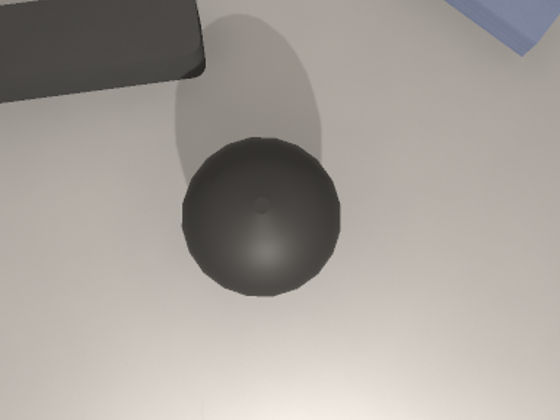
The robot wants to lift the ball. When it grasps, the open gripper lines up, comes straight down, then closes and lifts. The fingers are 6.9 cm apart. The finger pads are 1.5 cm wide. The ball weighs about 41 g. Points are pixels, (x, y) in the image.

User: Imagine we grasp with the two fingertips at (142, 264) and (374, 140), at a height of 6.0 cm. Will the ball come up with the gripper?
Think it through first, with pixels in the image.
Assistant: Way in: clear.
Between the pads: nothing. They close 0.9 cm short of it.
Answer: No
